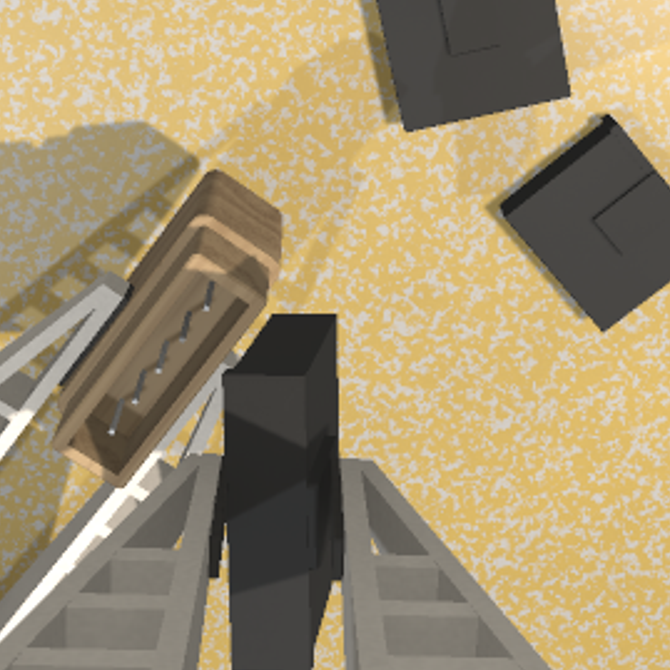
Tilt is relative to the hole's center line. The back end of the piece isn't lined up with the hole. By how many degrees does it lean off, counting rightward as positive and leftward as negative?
-10°
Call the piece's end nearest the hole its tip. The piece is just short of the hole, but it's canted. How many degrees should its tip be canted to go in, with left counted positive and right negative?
+10°
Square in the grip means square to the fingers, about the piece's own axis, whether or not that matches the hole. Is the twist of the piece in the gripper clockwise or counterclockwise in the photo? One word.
counterclockwise
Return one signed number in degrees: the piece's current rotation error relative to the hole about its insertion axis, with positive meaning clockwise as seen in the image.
-38
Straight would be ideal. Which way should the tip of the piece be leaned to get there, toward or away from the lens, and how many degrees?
Toward the lens, 7°
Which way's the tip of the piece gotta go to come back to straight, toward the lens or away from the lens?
Toward
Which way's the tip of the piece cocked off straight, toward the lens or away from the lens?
Away
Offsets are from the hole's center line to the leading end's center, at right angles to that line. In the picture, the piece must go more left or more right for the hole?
More left
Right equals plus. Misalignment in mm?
21.5 mm
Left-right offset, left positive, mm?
-21.5 mm
